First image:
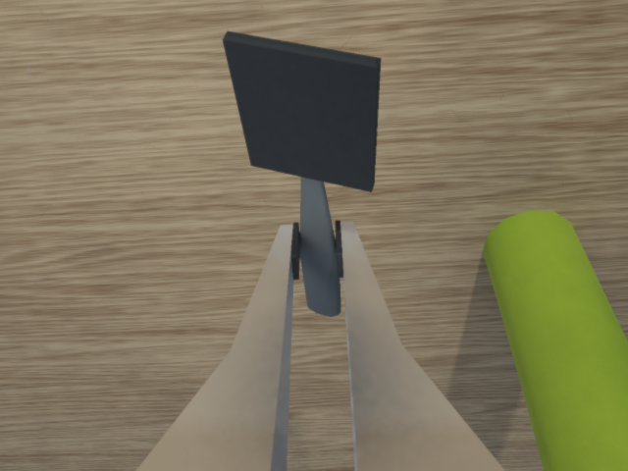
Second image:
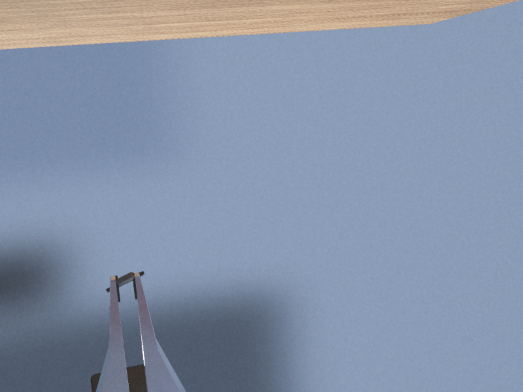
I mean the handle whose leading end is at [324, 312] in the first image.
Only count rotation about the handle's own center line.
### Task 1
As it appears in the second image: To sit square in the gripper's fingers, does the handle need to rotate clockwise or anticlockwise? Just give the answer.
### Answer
Clockwise
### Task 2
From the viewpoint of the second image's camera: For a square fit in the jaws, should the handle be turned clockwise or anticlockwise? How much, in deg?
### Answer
18 deg clockwise
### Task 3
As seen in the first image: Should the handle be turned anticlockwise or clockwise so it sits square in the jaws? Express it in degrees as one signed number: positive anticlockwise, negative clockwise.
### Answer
18
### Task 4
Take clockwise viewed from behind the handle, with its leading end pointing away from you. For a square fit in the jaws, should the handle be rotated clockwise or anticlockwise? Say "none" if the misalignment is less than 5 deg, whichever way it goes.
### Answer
Anticlockwise
